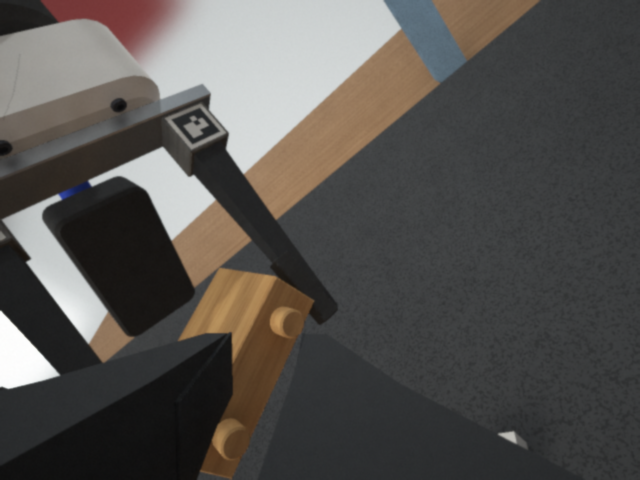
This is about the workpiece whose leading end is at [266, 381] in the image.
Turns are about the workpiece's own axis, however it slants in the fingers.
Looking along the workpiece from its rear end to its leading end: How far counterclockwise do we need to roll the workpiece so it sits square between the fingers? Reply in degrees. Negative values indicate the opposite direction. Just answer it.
27

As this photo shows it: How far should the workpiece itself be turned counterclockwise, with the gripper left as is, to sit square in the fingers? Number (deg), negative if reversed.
-27

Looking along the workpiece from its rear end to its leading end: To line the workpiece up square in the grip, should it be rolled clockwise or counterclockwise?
Counterclockwise

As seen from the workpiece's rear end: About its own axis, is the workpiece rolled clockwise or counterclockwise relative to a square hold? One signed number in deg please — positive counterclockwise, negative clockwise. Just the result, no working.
-27
